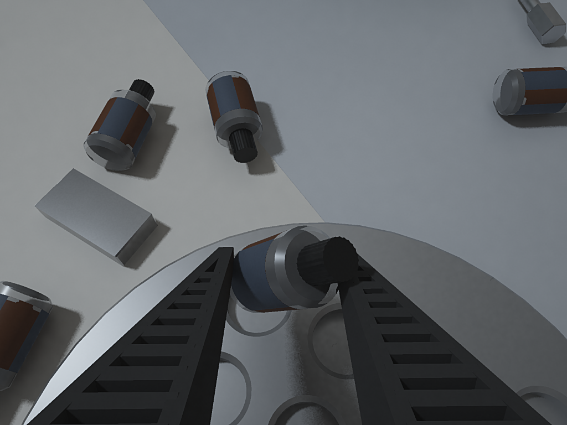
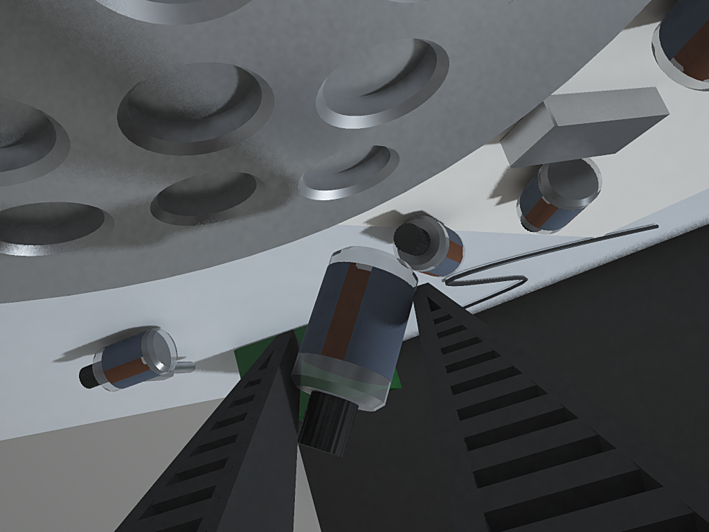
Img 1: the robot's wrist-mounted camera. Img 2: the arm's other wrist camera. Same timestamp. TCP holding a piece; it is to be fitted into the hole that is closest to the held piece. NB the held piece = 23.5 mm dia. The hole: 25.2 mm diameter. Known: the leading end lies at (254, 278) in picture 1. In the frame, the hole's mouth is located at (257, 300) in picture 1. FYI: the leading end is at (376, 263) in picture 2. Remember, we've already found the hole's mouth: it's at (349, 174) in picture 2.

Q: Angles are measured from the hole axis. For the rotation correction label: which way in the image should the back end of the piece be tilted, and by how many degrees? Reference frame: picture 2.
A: Right, 33°
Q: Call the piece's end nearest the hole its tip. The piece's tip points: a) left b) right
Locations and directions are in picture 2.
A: b
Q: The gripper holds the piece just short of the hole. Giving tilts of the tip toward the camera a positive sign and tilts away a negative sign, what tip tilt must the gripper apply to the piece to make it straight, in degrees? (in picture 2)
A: +10°
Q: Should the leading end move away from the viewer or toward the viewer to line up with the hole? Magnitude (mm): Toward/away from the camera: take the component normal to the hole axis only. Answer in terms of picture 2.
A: Away, 0.9 mm
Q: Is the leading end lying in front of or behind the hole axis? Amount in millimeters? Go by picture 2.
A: In front, 0.9 mm
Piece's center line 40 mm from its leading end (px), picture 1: (323, 262)
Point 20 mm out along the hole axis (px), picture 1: (254, 282)
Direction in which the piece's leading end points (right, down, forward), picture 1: [-0.52, 0.23, 0.82]
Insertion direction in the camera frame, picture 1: [0.00, 0.49, 0.87]
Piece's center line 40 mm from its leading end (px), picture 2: (329, 416)
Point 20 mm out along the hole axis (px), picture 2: (371, 241)
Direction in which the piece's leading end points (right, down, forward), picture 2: [0.29, -0.90, 0.34]
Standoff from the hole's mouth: 26.5 mm
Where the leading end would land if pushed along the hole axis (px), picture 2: (346, 174)
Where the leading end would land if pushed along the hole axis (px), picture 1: (258, 302)
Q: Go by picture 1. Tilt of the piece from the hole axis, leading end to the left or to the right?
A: Left
